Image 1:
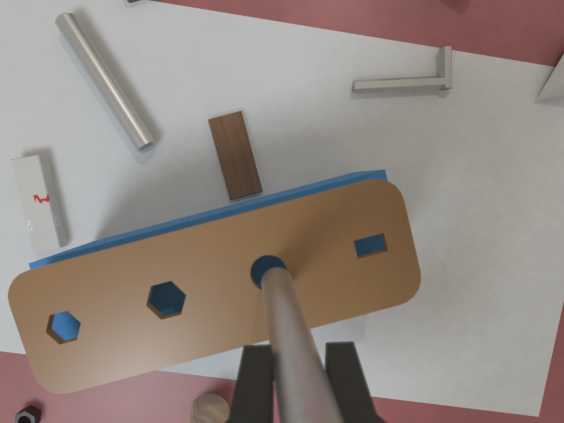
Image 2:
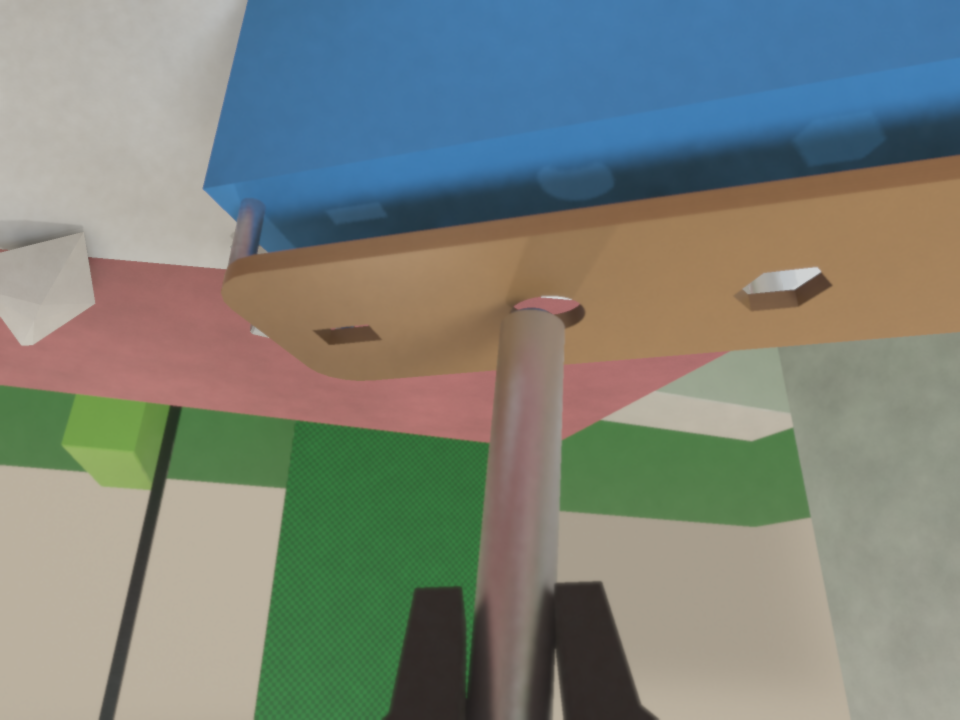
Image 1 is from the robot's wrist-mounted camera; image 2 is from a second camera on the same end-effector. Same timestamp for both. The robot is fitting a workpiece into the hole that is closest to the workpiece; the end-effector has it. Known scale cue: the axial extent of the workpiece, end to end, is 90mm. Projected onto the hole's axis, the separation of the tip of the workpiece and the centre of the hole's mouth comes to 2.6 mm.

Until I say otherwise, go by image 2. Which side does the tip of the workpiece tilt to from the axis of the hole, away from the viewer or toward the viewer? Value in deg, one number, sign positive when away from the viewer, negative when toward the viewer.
7
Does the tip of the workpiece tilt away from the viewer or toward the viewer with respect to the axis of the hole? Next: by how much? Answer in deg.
away, 7°
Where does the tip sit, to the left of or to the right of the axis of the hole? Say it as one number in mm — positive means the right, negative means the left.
-3.0
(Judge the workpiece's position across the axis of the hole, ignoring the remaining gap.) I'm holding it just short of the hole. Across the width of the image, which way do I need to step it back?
To the right.
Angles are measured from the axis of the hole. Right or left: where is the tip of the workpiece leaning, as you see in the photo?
right
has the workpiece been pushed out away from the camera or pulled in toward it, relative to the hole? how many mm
pulled in toward the camera, 2.8 mm
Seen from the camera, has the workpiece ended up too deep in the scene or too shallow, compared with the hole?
Too shallow
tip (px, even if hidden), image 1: (276, 280)
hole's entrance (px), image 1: (268, 273)
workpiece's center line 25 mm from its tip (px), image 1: (283, 307)
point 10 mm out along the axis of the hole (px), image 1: (268, 279)
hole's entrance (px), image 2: (547, 314)
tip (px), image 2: (532, 320)
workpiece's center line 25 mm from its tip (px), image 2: (525, 434)
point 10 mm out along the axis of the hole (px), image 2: (548, 358)
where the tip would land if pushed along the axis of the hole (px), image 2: (532, 309)
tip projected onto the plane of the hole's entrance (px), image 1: (276, 278)
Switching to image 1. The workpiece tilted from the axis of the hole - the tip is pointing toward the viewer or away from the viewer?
toward
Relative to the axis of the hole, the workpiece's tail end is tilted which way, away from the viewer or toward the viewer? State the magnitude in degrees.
away, 6°
